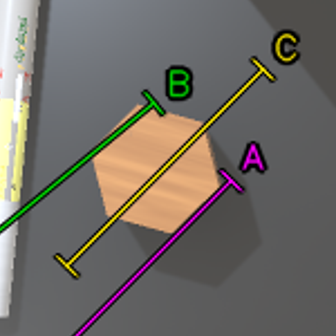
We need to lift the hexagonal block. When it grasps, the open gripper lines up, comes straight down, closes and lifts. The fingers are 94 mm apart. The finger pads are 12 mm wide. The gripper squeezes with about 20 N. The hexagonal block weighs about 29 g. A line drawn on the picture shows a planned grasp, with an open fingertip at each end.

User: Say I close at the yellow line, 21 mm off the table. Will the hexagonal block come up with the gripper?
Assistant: Yes.
